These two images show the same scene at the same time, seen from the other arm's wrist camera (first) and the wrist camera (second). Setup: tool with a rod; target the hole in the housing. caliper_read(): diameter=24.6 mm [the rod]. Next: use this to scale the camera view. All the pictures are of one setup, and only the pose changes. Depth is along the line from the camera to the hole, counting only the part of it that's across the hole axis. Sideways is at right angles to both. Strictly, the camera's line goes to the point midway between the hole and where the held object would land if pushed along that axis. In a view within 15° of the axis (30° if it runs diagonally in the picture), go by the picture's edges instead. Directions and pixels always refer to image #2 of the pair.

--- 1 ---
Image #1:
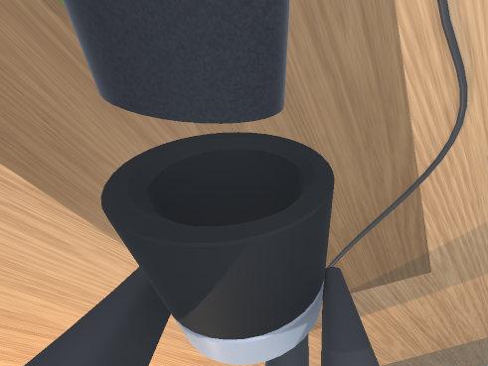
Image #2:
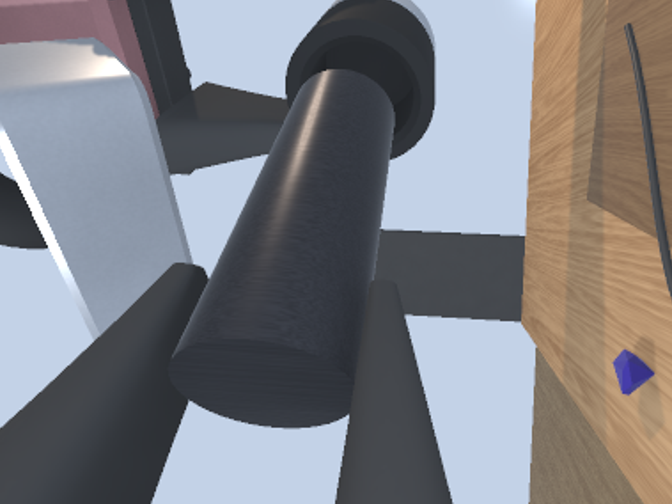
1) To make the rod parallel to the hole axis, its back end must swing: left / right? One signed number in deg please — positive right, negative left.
-2
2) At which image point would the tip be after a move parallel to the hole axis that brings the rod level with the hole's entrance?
[353, 95]
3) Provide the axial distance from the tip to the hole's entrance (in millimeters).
13.9

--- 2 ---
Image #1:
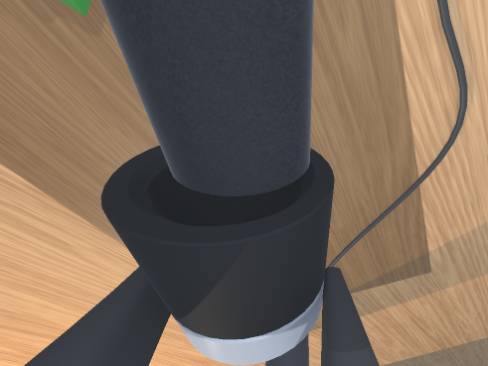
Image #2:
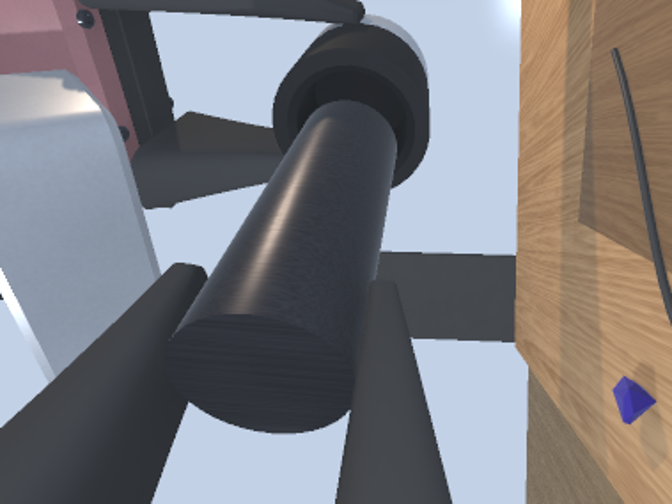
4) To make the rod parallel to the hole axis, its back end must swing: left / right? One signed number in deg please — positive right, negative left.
2
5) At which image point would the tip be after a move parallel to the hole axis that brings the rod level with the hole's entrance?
[351, 141]
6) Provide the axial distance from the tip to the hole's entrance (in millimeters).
3.1

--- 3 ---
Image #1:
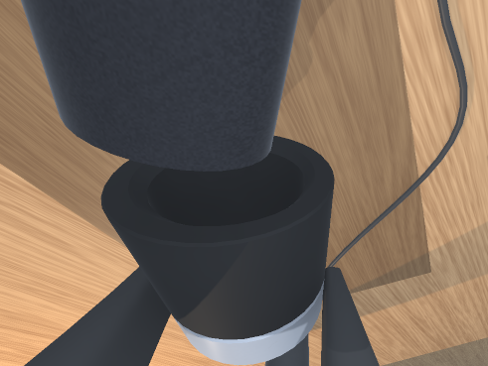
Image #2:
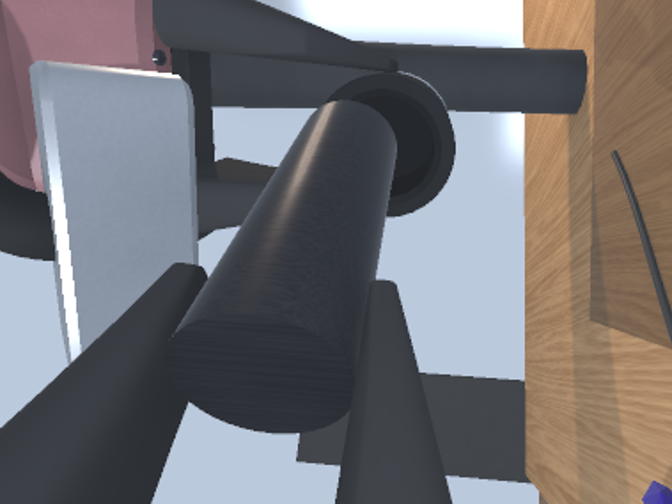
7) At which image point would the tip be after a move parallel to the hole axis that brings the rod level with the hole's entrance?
[356, 139]
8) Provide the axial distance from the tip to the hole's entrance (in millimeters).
11.4
